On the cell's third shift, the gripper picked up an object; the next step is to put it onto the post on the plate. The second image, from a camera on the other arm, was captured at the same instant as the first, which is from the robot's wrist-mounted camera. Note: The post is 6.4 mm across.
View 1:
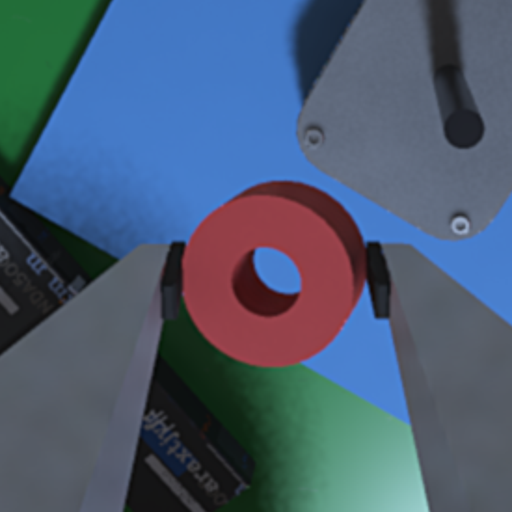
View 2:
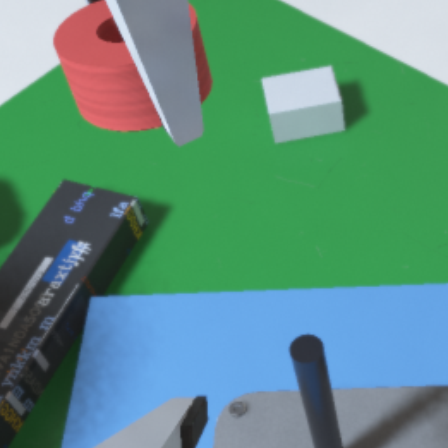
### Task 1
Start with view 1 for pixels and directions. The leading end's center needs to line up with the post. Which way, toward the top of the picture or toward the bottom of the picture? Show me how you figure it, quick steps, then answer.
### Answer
Leading end at (286, 260), post at (464, 129)
Gap along the axis ≈ 45.9 mm
Pushed straight on, it lands at (312, 176)
Its miss has a component of 49.0 px toward the bottom of the picture
Scale that way ≈ 6.18 px/mm
Offset = 49.0 / 6.18 = 7.9 mm
So: Up

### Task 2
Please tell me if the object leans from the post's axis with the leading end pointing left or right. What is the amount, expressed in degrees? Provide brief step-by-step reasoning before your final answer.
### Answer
Leading end at (286, 260)
10 mm back along its center line: (266, 282)
If it were straight, that would be at (278, 287)
The difference has a component of 12.2 px left
At about 8.78 px/mm, that's 12.2 / 8.78 = 1.4 mm
Its rear end leans asin(1.4 / 10) = 8° that way, so its leading end points right
So: Right, 8°

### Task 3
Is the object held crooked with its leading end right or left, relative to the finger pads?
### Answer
Right
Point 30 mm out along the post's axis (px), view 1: (477, 171)
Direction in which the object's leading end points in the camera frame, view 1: [0.20, -0.21, 0.96]
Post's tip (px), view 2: (306, 348)
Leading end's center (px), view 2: (146, 92)
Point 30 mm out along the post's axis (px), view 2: (283, 243)
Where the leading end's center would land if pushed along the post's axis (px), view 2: (212, 281)

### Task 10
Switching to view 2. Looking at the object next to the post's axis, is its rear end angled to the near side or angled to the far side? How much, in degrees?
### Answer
Far side, 8°
